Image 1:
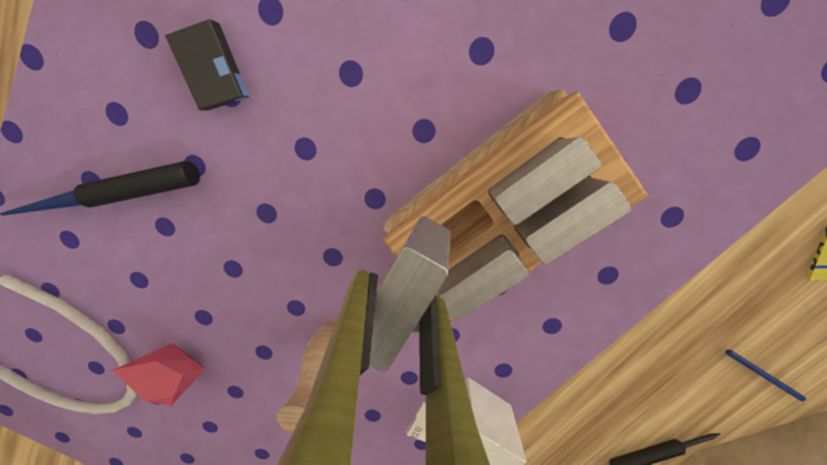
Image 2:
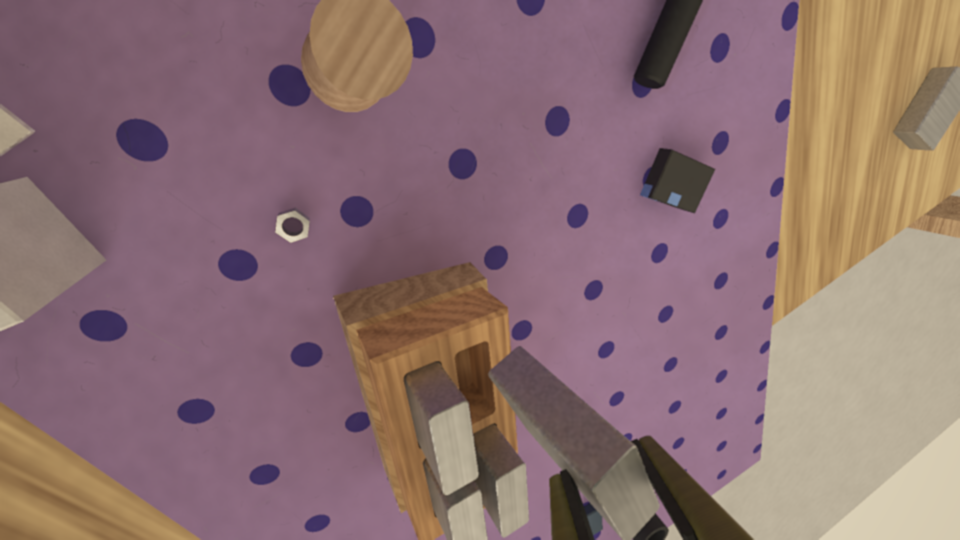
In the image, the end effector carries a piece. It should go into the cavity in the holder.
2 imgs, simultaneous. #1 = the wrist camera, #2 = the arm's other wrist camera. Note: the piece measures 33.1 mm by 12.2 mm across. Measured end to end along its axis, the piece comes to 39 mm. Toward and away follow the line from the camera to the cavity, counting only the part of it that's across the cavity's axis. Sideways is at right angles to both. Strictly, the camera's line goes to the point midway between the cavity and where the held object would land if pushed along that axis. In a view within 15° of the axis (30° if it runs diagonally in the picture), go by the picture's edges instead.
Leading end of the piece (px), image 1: [414, 261]
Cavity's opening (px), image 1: [452, 235]
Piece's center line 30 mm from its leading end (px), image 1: [400, 297]
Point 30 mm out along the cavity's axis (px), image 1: [451, 258]
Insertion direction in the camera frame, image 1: [0.12, -0.25, 0.96]
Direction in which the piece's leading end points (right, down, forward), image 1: [0.13, -0.24, 0.96]
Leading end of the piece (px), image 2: [524, 390]
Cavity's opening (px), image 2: [476, 385]
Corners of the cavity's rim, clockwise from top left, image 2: [453, 353], [488, 339], [495, 412], [465, 428]
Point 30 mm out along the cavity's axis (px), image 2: [525, 445]
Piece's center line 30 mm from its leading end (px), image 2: [599, 467]
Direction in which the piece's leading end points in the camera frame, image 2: [-0.49, -0.34, 0.80]
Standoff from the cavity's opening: 23.1 mm
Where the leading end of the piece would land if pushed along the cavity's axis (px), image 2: [485, 350]
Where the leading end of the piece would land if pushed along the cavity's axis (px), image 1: [420, 243]

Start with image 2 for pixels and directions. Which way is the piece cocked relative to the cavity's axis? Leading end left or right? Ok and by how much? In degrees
0 degrees

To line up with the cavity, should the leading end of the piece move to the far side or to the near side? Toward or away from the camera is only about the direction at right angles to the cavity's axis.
Far side

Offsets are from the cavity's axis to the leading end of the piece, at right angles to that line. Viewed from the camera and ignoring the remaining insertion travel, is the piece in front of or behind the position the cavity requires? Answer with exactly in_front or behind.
in_front

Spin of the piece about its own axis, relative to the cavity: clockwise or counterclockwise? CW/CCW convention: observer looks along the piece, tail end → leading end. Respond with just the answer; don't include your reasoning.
Counterclockwise

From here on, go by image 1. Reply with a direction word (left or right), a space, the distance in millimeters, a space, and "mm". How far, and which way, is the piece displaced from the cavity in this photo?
left 12.3 mm

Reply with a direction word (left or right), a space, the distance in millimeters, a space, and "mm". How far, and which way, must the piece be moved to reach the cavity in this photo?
right 12.3 mm
